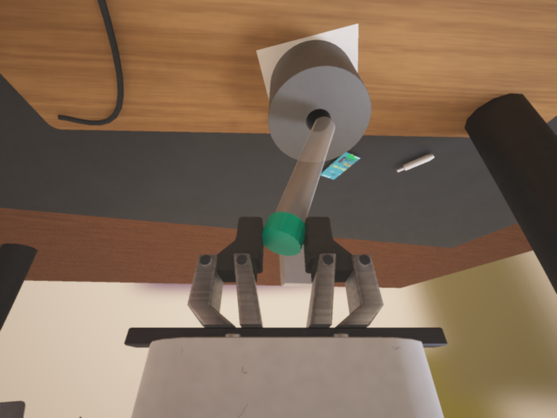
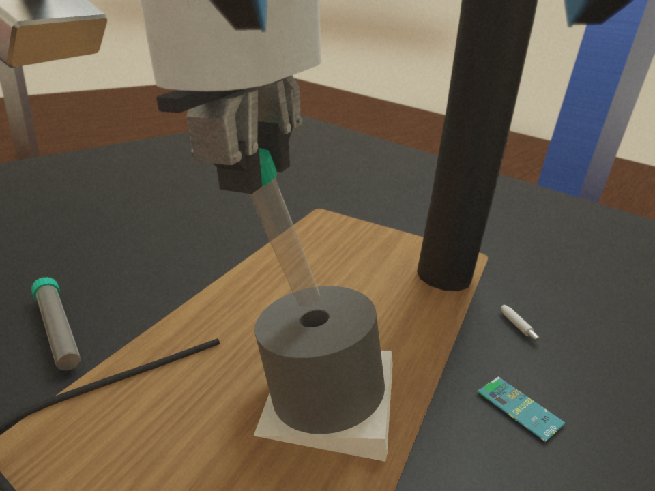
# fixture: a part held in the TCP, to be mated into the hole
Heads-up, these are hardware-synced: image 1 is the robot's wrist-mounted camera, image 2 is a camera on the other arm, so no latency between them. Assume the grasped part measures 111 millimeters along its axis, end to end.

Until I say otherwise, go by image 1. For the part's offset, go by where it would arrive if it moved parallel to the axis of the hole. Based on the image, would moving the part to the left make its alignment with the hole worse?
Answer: No
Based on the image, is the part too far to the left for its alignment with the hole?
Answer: No
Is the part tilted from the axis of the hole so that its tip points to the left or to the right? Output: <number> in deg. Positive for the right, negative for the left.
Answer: +17
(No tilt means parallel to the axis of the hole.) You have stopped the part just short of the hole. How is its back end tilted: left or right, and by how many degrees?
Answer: Left, 17°
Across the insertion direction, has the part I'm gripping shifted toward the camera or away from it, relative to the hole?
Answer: It has shifted toward the camera.
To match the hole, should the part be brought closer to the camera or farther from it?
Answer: Farther
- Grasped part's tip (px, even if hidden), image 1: (324, 126)
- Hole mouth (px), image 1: (318, 121)
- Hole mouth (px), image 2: (314, 318)
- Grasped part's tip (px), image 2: (308, 297)
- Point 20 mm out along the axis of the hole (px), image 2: (309, 292)
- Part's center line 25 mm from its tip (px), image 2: (297, 272)
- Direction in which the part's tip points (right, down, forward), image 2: [0.23, 0.71, 0.66]
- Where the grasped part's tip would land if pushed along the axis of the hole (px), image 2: (311, 315)
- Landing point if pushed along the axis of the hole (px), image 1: (322, 117)
